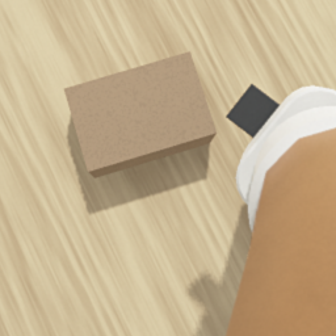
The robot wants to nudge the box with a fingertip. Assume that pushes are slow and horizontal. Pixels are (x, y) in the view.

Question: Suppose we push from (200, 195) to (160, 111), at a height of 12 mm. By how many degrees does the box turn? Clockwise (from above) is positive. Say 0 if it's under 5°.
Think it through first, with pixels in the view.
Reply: In the view, it goes mostly up.
The center of mass is at (140, 117).
The push's line passes right of the center of mass.
Pushing up, right of the center of mass, turns it counterclockwise.
Answer: -30
